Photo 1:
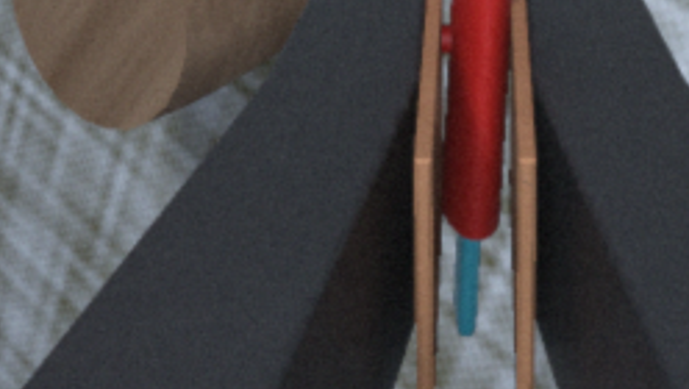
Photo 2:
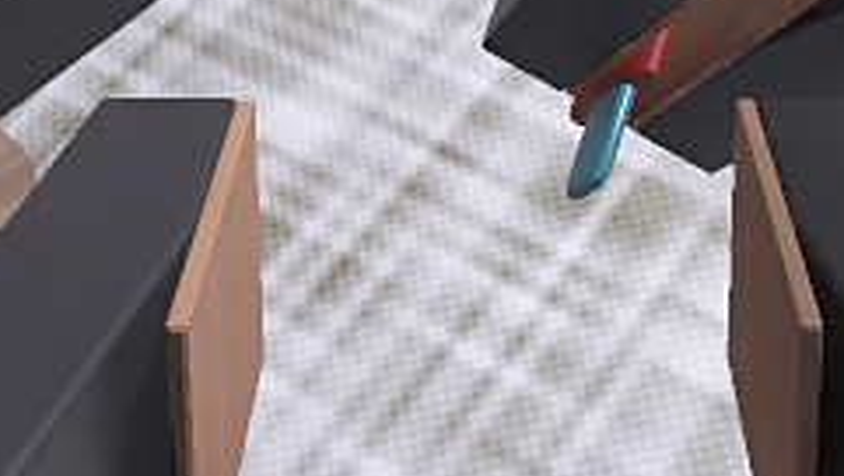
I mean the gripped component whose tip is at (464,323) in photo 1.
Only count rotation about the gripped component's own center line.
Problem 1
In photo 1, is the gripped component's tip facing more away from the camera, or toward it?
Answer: away
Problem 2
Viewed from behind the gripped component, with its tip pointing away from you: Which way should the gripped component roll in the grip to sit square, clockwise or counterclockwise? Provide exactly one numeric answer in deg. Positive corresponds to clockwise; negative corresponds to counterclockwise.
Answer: 6
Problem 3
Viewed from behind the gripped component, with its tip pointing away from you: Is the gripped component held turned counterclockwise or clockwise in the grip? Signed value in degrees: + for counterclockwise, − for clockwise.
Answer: 6
